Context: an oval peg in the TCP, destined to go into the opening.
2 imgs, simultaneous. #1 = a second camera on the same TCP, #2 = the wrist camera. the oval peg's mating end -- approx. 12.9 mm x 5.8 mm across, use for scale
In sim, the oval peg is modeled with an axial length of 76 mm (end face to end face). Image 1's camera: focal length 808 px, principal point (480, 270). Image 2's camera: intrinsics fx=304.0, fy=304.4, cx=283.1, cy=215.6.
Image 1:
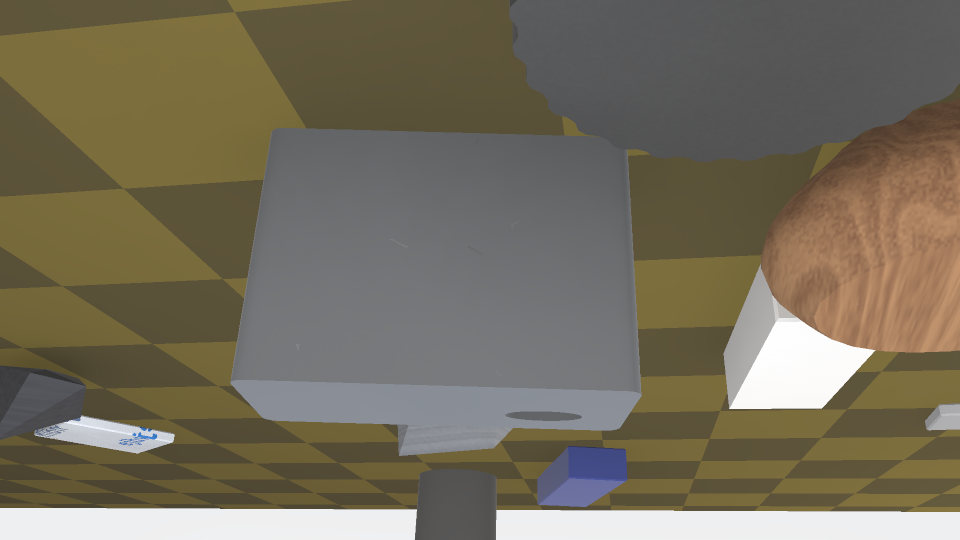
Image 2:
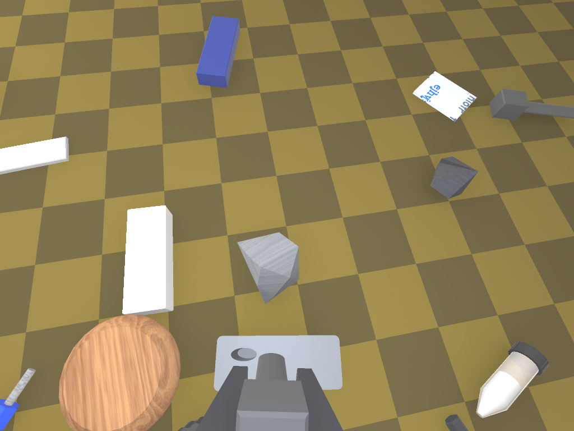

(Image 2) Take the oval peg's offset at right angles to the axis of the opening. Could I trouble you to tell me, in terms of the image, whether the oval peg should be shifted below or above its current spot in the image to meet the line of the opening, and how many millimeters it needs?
Above, 1.9 mm

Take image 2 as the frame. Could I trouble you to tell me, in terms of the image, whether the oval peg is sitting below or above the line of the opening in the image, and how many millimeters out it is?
Below, 1.9 mm

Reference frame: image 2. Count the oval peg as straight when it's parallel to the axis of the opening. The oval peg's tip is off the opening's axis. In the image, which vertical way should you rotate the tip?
Down

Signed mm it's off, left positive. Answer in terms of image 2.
-14.5 mm

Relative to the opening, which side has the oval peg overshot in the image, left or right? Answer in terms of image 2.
Right

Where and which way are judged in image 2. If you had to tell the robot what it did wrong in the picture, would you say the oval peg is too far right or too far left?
I'd say it's too far right.
